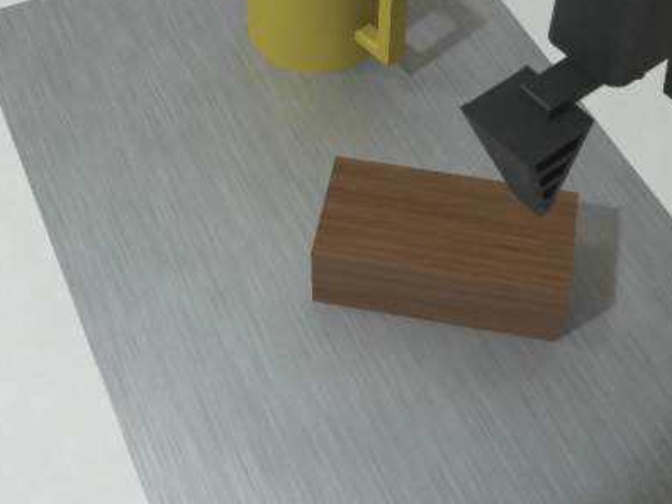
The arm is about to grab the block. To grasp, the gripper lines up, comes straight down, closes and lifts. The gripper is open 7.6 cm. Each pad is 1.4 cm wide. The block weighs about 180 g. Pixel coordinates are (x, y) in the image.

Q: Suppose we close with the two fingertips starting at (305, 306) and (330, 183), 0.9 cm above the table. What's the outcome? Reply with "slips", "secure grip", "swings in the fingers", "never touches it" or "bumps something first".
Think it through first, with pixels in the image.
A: Way in: clear.
The fingers overlap it by 3.3 cm from their tips.
Width at the pads: 5.8 cm
Once gripped, the pads press on it head-on.
Weight: about 180 g
Center of mass: (443, 247), 5.9 cm horizontally from the middle of where it's gripped
The pads can hold that.
Answer: secure grip
